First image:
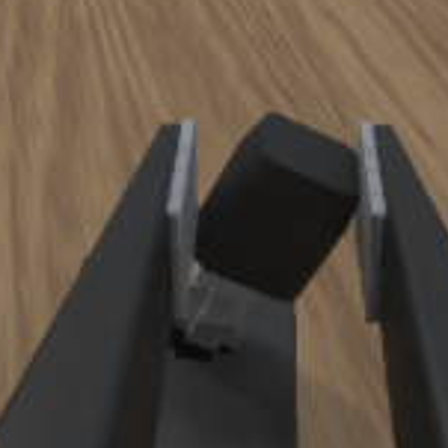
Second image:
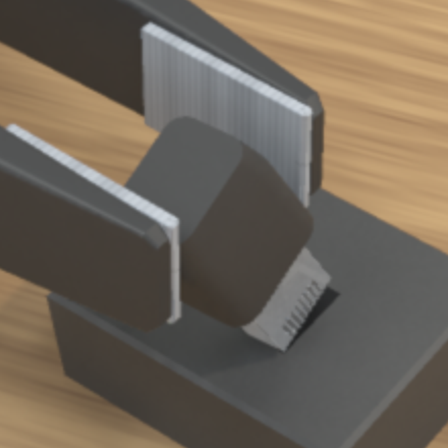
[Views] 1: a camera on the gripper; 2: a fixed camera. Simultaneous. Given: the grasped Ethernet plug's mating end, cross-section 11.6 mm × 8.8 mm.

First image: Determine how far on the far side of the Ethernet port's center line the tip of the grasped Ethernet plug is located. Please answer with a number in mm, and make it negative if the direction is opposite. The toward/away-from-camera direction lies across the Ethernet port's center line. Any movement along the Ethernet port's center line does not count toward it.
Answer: +1

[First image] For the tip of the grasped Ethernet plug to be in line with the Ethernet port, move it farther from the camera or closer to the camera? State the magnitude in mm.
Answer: closer, 1 mm

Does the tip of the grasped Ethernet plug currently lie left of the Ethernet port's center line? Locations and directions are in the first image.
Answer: no

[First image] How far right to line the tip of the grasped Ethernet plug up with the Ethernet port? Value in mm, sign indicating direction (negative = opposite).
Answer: -1

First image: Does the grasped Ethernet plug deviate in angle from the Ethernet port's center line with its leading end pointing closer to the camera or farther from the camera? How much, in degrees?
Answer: farther, 6°

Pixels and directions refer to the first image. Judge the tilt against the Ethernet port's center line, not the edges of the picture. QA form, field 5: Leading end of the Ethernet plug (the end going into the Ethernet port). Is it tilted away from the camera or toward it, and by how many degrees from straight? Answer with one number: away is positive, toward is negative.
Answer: 6°

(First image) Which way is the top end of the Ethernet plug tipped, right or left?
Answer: It's tipped right.
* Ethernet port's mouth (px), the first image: (195, 336)
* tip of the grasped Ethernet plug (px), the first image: (202, 322)
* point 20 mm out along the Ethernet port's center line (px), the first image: (206, 229)
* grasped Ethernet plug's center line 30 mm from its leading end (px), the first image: (292, 186)
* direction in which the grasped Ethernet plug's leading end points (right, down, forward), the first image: [-0.47, 0.69, 0.55]
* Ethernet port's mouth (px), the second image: (291, 311)
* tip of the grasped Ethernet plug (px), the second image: (289, 305)
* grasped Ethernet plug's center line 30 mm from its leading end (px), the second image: (198, 204)
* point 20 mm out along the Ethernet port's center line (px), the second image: (279, 211)
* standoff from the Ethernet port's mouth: 2 mm
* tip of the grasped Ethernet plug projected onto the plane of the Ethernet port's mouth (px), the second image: (290, 317)
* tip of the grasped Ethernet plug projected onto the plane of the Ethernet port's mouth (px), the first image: (201, 334)

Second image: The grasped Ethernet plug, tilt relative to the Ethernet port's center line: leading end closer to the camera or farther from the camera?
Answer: farther
